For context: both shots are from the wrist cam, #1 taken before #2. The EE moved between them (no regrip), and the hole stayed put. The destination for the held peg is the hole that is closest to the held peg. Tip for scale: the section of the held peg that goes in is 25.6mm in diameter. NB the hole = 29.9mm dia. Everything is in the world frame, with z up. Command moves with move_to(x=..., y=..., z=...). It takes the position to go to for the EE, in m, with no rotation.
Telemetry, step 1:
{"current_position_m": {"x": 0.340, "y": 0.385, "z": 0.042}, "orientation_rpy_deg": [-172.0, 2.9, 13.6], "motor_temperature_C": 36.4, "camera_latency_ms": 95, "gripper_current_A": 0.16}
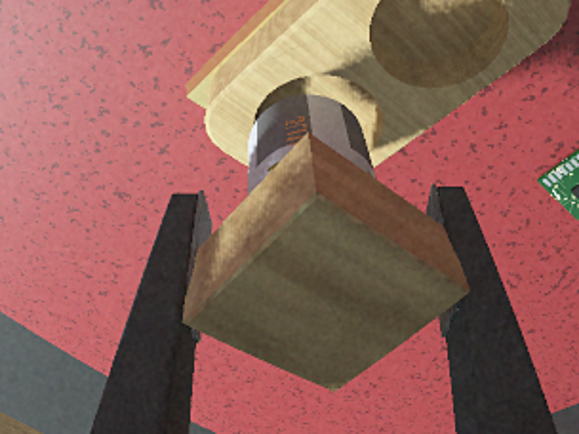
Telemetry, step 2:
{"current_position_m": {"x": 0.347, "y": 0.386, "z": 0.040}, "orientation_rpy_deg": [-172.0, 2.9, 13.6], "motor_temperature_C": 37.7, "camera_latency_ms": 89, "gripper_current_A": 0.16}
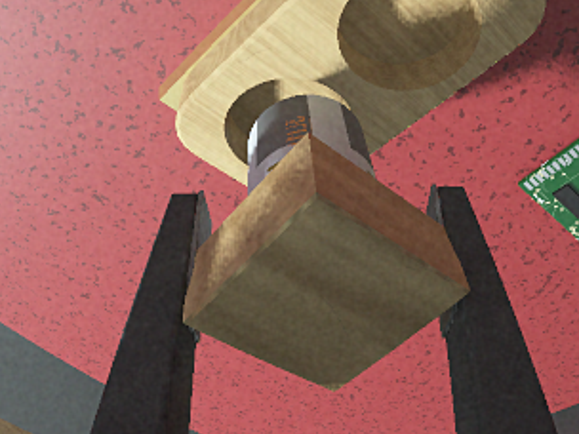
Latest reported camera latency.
89 ms

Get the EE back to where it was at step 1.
move_to(x=0.340, y=0.385, z=0.042)
